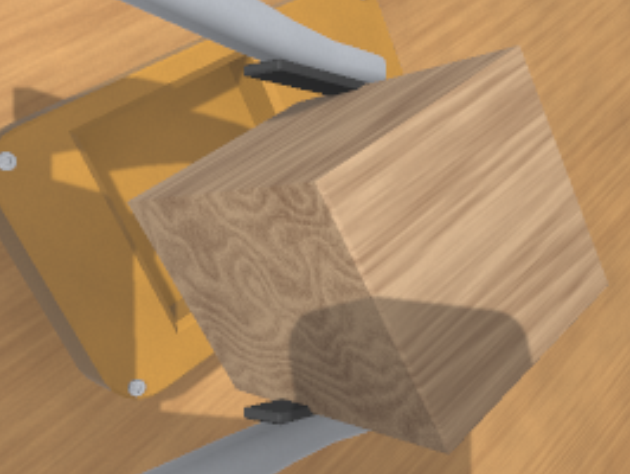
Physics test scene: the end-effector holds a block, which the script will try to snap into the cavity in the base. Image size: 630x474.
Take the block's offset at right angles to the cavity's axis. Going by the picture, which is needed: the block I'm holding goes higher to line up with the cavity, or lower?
higher

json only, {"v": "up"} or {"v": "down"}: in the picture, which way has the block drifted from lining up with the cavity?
{"v": "down"}

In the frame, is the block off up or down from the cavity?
down

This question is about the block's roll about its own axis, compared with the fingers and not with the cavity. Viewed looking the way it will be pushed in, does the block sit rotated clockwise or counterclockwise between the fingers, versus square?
counterclockwise

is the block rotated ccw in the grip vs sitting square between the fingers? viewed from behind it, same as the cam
yes

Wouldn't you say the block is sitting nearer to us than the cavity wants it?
Yes

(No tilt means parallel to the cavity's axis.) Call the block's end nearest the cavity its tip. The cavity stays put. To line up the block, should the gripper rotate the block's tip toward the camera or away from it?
Rotate the tip 2° toward the camera.

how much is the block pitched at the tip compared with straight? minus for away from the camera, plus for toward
-2°

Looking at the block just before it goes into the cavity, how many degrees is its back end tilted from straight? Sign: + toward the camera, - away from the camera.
+2°

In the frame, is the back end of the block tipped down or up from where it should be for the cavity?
up

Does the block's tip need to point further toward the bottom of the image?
No
